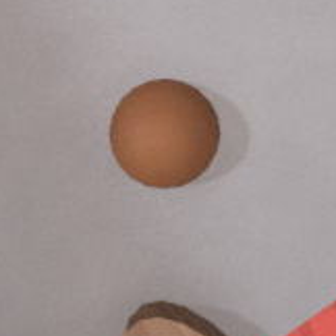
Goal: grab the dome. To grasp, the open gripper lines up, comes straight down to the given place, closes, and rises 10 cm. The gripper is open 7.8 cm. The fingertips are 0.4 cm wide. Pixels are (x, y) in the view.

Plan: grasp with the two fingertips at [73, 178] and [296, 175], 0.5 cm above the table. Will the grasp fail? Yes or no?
Yes
